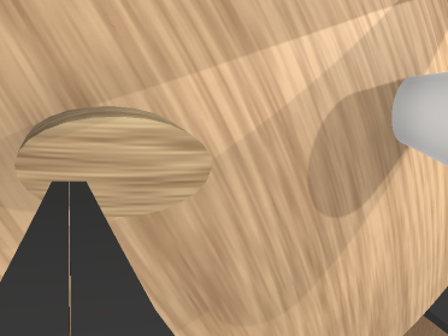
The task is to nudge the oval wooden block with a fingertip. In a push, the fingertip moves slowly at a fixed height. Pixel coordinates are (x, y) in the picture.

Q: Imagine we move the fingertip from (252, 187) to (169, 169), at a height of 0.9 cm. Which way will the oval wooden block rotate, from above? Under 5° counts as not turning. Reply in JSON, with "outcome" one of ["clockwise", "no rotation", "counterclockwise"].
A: {"outcome": "no rotation"}
